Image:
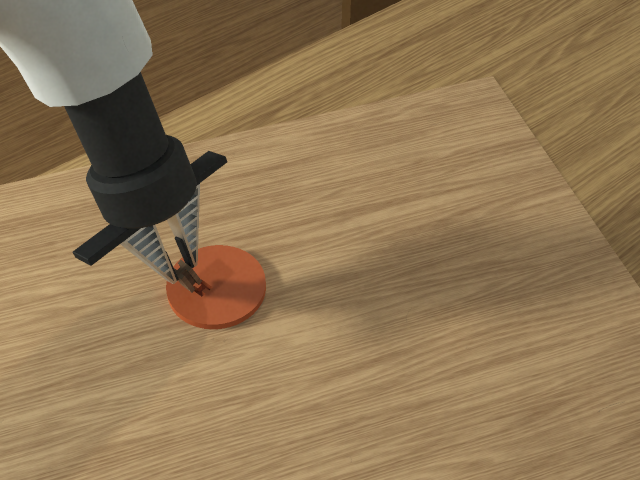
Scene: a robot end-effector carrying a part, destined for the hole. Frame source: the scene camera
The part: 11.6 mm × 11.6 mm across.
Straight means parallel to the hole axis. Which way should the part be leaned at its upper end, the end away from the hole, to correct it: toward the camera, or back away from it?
Back away from it
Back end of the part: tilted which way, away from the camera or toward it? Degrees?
Toward the camera, 12°
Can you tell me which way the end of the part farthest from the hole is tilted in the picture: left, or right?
Left
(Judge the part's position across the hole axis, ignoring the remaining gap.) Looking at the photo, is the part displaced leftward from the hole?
Yes
